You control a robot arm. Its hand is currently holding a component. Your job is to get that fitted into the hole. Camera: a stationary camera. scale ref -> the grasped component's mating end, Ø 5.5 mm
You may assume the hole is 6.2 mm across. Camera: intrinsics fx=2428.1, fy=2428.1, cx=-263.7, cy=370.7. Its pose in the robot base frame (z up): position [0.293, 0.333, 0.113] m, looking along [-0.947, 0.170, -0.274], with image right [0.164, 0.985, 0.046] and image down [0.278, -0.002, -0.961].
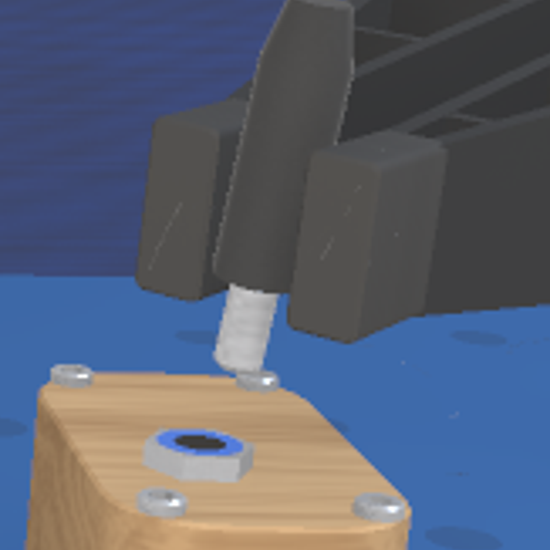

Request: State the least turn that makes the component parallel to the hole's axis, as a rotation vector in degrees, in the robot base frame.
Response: [4, -6, 0]

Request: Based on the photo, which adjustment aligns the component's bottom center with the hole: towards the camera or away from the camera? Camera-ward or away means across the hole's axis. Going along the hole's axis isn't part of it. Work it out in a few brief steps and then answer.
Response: Bottom at (236, 367), hole at (199, 442)
Gap along the axis ≈ 10.6 mm
Pushed straight in, it lands at (226, 455)
Its miss has a component of 10.1 px towards the camera
Scale that way ≈ 2.48 px/mm
Offset = 10.1 / 2.48 = 4.1 mm
Answer: away

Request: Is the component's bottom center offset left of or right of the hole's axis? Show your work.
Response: Bottom at (236, 367), hole at (199, 442)
Gap along the axis ≈ 10.6 mm
Pushed straight in, it lands at (226, 455)
Its miss has a component of 28.2 px right
Scale that way ≈ 8.72 px/mm
Offset = 28.2 / 8.72 = 3.2 mm
Answer: right

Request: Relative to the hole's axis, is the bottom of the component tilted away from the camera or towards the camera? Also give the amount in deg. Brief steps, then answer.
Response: If it were straight, the component would be seen about 75° from end-on
It's seen about 71° from end-on
Its rear end leans 75 - 71 = 4° towards the camera, so its bottom points away from the camera
Answer: away, 4°

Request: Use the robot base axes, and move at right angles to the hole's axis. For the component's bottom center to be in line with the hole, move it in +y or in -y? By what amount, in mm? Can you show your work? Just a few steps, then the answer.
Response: Move right ≈ -3.2 mm, along [0.37, 0.93, 0.00]
Move away from the camera ≈ 4.1 mm, along [-0.93, 0.37, 0.00]
y: -3.2 × 0.93 + 4.1 × 0.37 = -1.5 mm
Answer: -y, 1.5 mm

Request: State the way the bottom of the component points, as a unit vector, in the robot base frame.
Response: [-0.11, -0.08, -0.99]

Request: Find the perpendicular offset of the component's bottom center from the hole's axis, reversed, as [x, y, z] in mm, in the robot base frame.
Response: [-5.0, -1.5, 0.0]

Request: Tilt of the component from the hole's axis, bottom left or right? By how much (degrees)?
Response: left, 6°

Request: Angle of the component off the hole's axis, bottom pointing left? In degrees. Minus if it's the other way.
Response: 6

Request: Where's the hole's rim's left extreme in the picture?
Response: (173, 440)

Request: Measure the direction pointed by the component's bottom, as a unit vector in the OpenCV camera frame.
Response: [-0.14, 0.92, 0.36]

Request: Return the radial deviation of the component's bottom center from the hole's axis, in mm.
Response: 5.2 mm
